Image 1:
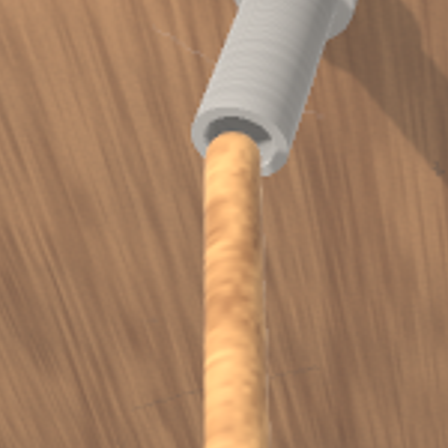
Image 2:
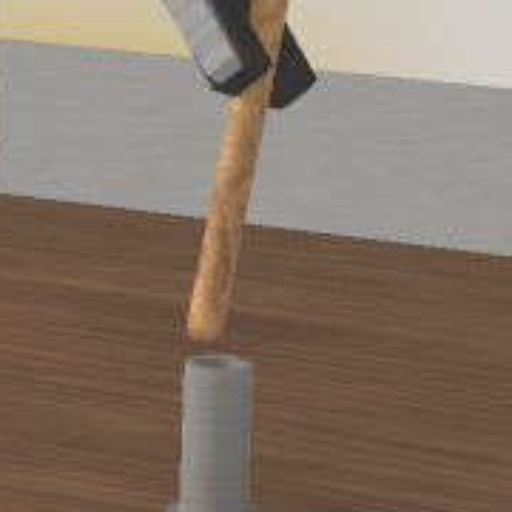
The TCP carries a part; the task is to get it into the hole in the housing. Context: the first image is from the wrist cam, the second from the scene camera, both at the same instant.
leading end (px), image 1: (232, 139)
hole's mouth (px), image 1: (239, 143)
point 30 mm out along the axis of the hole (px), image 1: (153, 381)
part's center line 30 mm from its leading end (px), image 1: (236, 395)
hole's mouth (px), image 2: (218, 362)
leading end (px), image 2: (201, 342)
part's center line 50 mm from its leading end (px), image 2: (266, 21)
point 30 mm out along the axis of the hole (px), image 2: (225, 169)
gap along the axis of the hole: 2.7 mm
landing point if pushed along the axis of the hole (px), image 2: (201, 358)
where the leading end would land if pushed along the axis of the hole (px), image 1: (239, 120)
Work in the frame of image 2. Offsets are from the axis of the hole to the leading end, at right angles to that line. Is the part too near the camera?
No
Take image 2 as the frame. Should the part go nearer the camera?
Yes
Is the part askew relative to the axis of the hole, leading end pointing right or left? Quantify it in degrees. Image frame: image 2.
left, 9°
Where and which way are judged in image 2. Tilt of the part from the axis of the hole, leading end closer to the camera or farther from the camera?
closer
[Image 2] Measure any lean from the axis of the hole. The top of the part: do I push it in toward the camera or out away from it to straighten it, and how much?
In toward the camera, 13 degrees
